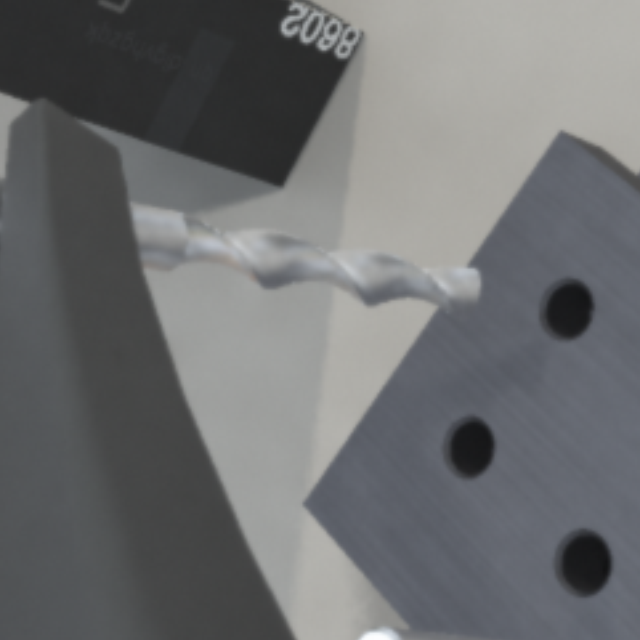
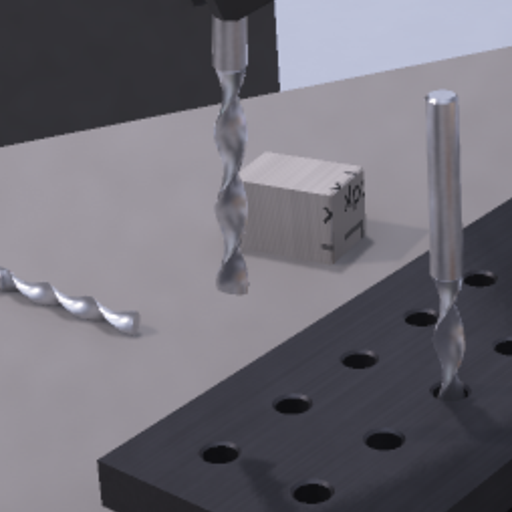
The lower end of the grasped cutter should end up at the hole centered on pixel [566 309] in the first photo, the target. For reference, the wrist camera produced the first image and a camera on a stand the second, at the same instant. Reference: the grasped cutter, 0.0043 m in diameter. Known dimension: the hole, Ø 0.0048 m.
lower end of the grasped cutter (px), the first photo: [468, 295]
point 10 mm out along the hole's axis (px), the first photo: [501, 288]
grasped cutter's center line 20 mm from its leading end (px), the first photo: [292, 264]
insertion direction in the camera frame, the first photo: [0.69, 0.25, 0.68]
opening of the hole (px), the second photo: [220, 452]
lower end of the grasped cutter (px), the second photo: [231, 290]
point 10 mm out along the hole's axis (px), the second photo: [214, 386]
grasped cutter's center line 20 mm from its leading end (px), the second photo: [230, 154]
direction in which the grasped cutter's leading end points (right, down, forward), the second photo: [0.05, 0.91, 0.42]
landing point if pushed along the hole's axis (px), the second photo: [242, 432]
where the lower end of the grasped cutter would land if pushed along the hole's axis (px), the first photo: [613, 340]
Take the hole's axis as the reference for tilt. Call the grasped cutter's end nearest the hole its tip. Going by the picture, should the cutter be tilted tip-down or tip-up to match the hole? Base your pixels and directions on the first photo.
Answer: tip-down
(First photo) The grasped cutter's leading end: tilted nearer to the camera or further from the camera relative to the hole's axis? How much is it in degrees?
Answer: 3° nearer
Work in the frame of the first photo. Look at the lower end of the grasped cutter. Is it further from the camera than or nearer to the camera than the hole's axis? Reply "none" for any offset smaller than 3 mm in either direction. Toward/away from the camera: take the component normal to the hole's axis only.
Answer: nearer
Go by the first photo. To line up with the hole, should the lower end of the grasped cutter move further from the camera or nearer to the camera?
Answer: further
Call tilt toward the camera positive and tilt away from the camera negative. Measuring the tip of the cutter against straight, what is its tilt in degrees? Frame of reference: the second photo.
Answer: -5°
